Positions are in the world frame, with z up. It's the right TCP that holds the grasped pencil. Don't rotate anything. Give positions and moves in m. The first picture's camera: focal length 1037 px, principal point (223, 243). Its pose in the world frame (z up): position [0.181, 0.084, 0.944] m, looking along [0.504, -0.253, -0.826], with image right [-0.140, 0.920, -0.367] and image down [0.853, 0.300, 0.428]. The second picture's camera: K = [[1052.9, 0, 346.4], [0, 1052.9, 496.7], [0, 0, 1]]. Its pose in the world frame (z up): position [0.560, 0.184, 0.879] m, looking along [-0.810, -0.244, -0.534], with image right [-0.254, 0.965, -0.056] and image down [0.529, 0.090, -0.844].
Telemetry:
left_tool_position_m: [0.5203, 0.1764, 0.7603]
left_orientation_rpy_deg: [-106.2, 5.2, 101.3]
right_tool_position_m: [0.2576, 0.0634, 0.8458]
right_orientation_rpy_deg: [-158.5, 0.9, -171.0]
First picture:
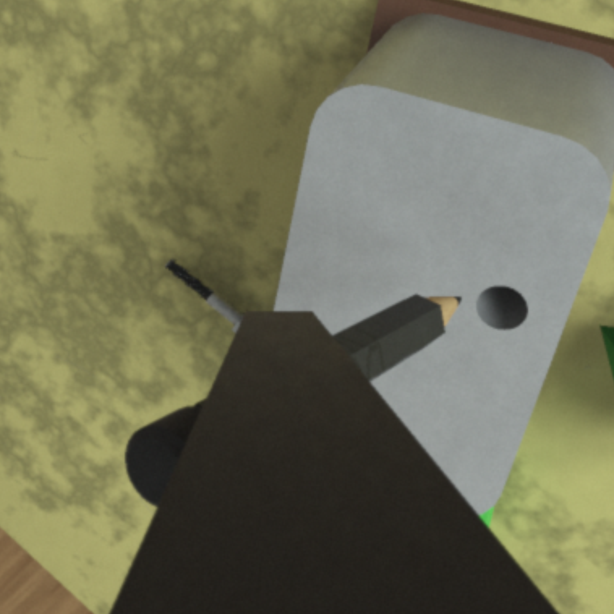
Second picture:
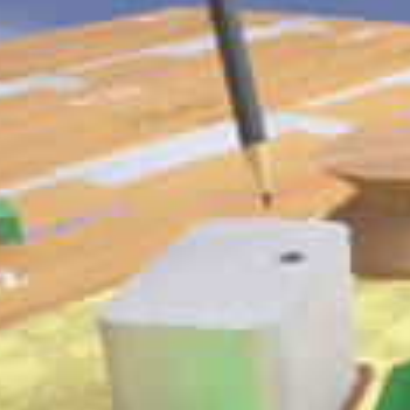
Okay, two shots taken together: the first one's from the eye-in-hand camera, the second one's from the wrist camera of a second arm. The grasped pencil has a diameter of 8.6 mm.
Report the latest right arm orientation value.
[-158.5, 0.9, -171.0]
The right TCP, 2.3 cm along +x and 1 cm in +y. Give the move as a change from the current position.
[0.0230, 0.0100, 0.0000]
